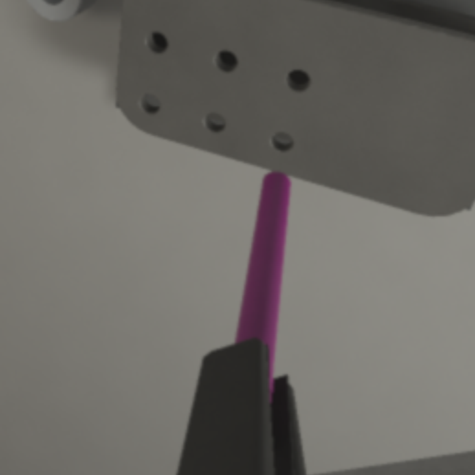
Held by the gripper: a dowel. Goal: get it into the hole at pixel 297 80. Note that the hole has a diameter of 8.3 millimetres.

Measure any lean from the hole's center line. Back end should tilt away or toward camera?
toward
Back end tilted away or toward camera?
away
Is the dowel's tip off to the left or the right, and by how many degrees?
The left, 5°
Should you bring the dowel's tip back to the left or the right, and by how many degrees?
The right, 5°
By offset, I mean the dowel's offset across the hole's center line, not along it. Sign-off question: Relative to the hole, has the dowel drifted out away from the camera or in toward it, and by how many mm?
Out away from the camera, 10 mm
